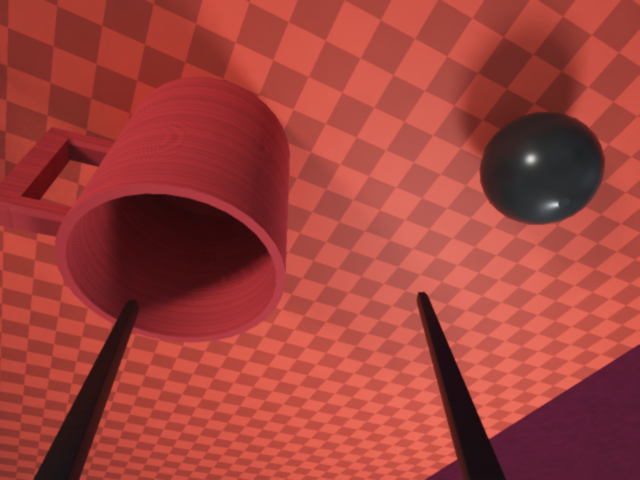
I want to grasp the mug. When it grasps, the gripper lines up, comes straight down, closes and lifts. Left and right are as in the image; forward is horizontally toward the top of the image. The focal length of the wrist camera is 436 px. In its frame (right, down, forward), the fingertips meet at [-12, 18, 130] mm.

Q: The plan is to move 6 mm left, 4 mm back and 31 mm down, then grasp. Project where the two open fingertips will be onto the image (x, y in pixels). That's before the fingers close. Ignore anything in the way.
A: [148, 243] and [381, 237]

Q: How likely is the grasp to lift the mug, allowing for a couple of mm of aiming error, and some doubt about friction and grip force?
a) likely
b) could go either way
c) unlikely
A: b
